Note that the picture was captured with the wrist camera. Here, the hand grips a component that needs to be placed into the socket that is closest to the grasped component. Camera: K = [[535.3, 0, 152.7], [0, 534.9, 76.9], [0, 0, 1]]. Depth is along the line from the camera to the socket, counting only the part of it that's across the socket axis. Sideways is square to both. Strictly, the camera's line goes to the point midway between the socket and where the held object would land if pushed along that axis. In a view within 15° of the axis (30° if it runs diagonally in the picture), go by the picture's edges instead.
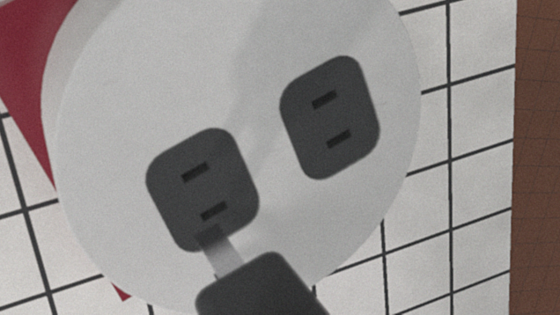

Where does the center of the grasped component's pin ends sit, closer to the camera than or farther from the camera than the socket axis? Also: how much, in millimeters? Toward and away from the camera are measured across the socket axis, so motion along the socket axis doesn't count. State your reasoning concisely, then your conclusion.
Tip at (215, 250), socket at (205, 191)
Gap along the axis ≈ 10.5 mm
Pushed straight in, it lands at (200, 228)
Its miss has a component of 26.0 px farther from the camera
Scale that way ≈ 3.29 px/mm
Offset = 26.0 / 3.29 = 7.9 mm
=> 7.9 mm farther
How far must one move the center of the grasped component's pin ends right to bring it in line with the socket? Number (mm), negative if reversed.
6.4
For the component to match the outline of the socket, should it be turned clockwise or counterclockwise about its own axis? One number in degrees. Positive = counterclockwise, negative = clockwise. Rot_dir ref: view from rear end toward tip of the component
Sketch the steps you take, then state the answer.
Across its tip, its midline runs from (204, 256) to (227, 243)
Matched to the socket, that would run from (204, 256) to (227, 243)
So it's rolled about 0°
=> 0
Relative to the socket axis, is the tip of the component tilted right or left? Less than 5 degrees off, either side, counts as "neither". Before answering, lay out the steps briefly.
Tip at (215, 250)
20 mm back along its center line: (251, 306)
If it were straight, that would be at (252, 303)
The difference has a component of 2.5 px left
At about 4.89 px/mm, that's 2.5 / 4.89 = 0.5 mm
Its rear end leans asin(0.5 / 20) = 1° that way, so its tip points right
=> neither
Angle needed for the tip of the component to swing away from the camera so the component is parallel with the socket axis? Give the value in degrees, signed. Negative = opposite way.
1
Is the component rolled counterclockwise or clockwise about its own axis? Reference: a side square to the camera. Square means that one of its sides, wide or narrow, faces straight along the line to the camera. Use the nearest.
clockwise
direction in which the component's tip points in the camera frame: [-0.26, -0.28, 0.92]
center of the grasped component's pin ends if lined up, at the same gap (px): (220, 211)
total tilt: 2 degrees
